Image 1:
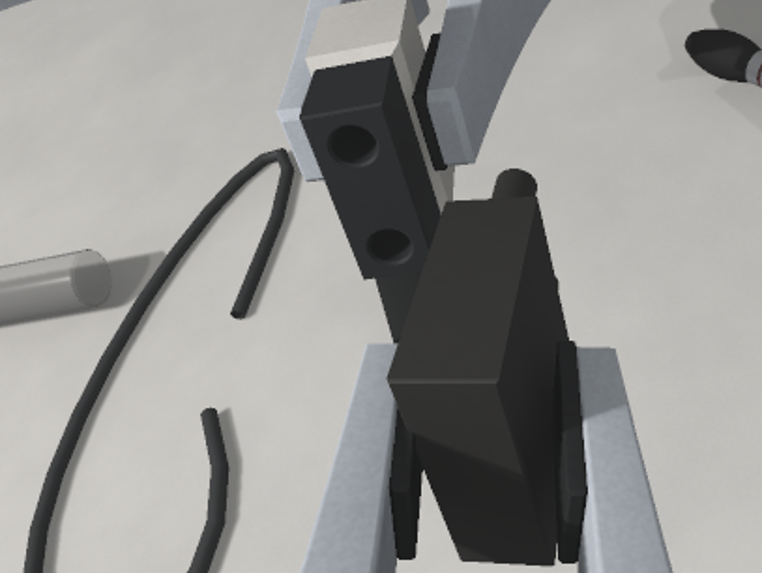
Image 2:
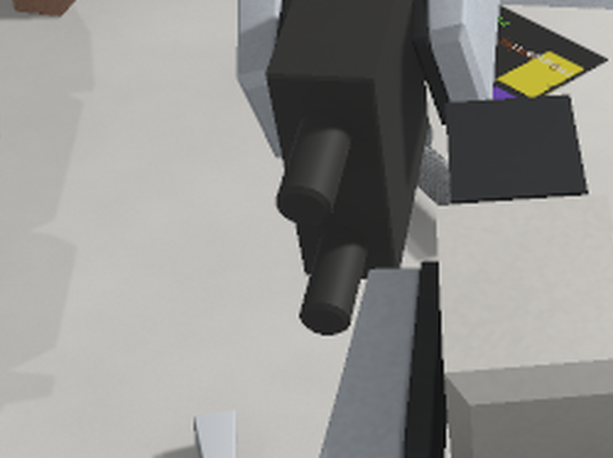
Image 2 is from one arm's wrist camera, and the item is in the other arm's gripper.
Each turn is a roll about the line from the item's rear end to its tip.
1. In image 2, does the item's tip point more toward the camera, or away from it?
toward
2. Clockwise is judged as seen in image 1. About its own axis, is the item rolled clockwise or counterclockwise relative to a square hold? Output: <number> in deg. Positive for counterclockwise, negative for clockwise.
12.6
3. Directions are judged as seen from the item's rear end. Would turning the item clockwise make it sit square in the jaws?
yes
